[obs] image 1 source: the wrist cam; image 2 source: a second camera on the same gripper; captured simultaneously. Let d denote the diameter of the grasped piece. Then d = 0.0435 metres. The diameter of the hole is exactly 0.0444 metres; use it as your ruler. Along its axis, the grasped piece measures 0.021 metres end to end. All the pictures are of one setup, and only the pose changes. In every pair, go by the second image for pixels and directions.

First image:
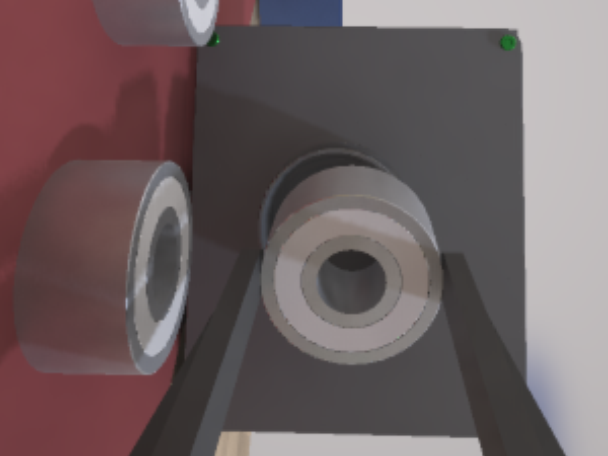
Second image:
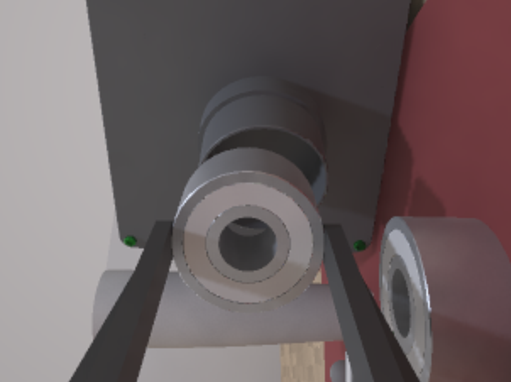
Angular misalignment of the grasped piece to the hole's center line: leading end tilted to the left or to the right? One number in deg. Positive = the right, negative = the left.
0
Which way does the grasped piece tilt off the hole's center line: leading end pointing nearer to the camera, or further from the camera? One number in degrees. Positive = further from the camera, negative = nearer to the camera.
16
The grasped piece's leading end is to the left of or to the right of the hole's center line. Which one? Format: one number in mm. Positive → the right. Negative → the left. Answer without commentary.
-5.1
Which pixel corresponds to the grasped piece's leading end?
(248, 212)
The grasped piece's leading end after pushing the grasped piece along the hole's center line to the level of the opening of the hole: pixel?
(248, 178)

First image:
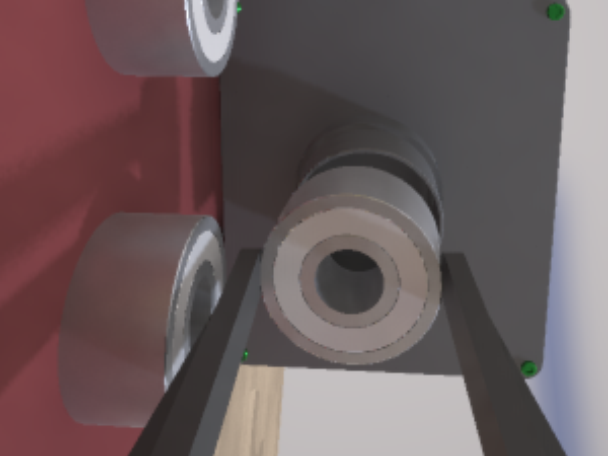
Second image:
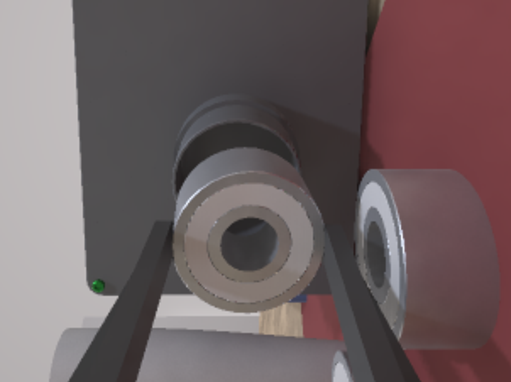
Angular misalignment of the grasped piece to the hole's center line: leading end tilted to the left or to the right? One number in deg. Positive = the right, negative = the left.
-3
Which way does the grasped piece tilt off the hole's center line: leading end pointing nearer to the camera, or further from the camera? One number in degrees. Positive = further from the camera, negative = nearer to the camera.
0
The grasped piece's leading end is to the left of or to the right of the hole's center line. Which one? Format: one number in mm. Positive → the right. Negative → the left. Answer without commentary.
1.6
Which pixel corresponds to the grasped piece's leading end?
(243, 212)
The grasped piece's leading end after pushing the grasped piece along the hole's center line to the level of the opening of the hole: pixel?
(242, 189)

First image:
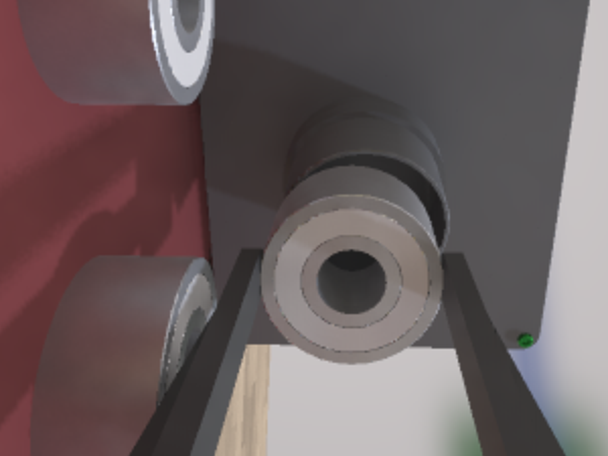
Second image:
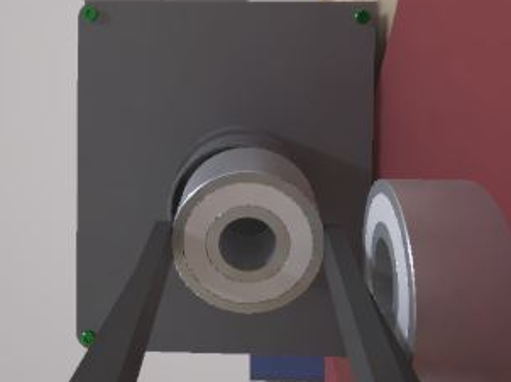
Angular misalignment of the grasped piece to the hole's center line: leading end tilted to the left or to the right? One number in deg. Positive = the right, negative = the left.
-1
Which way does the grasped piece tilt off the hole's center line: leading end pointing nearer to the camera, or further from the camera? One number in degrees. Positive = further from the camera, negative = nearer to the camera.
-9
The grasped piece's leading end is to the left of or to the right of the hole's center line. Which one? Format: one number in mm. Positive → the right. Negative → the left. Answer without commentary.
3.5
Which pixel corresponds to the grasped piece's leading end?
(248, 212)
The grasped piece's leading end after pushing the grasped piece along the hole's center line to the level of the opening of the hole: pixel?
(248, 207)

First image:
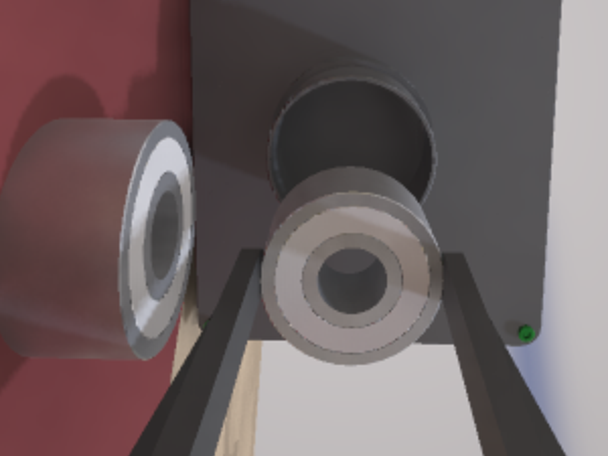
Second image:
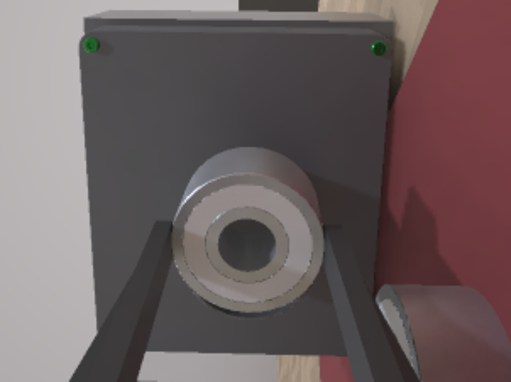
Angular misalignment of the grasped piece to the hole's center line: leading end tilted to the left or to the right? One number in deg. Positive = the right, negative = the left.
2
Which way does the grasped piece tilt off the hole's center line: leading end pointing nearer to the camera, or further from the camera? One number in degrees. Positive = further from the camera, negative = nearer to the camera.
0
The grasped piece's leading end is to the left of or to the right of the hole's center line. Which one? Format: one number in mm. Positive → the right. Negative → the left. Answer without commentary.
0.2
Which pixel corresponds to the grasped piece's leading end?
(250, 210)
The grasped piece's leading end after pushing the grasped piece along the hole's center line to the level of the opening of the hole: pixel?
(250, 203)

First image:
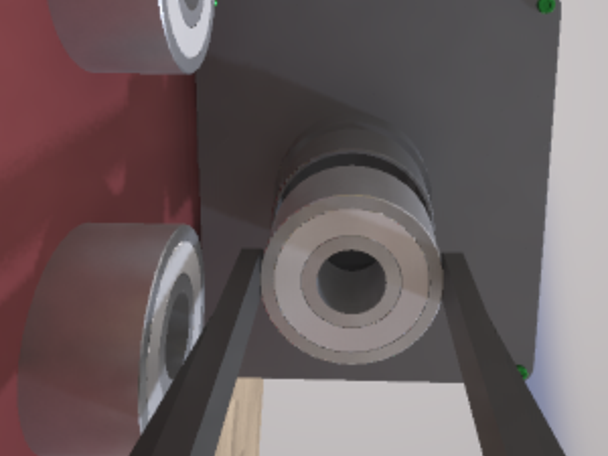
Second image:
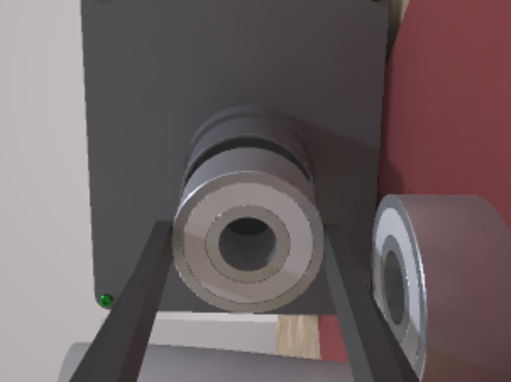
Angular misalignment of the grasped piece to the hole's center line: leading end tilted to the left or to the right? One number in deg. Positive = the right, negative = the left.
0
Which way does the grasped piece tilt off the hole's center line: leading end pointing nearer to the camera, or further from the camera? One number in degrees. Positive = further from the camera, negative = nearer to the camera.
0
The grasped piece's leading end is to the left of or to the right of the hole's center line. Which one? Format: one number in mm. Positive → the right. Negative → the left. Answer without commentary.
0.0
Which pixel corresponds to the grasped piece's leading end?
(248, 212)
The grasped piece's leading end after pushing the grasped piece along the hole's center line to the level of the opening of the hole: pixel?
(248, 199)
